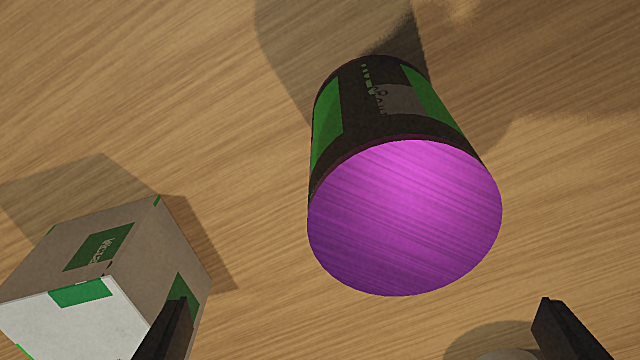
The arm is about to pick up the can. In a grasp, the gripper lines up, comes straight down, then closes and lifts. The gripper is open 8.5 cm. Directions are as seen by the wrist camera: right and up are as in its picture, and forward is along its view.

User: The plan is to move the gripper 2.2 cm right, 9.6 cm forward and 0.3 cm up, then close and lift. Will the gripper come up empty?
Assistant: Yes.

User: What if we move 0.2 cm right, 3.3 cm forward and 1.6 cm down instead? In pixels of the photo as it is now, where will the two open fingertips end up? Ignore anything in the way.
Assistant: [228, 330] and [490, 330]

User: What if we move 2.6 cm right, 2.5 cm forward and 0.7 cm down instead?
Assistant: [299, 309] and [578, 310]
